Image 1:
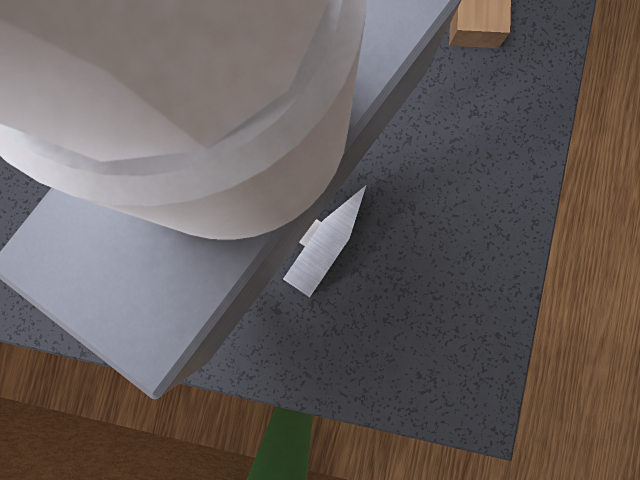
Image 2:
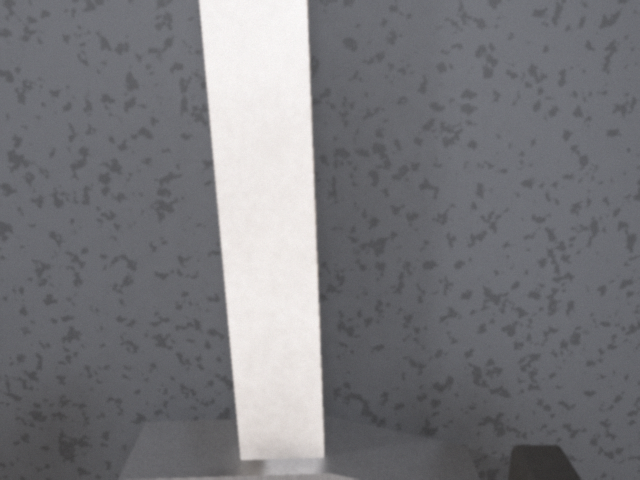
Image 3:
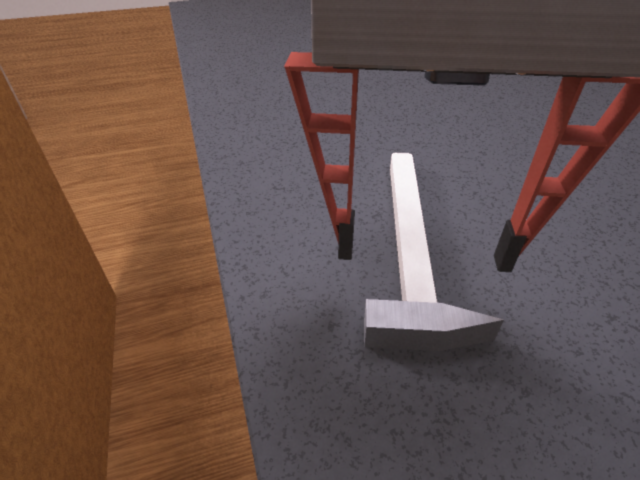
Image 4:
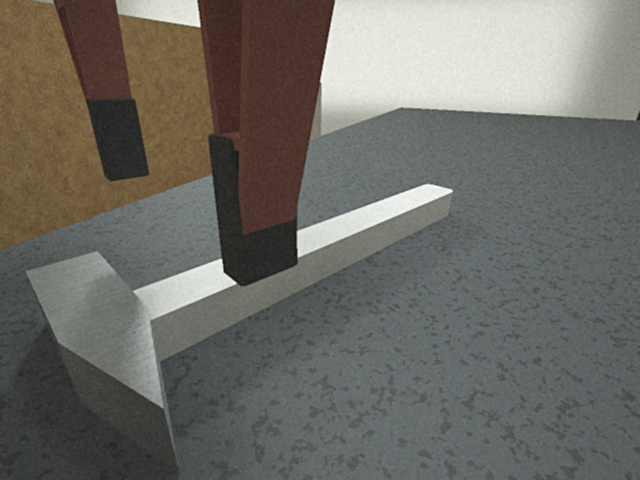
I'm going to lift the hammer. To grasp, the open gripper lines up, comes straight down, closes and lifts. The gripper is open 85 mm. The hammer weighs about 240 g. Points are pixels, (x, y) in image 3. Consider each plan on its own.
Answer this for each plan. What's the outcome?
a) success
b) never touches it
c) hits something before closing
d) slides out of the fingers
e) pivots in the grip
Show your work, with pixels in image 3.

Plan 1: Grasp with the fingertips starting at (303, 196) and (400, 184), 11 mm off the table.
Way in: a finger hits the hammer at (398, 177).
Answer: c

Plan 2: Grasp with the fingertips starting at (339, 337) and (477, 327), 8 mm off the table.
Way in: a finger hits the hammer at (487, 323).
Answer: c
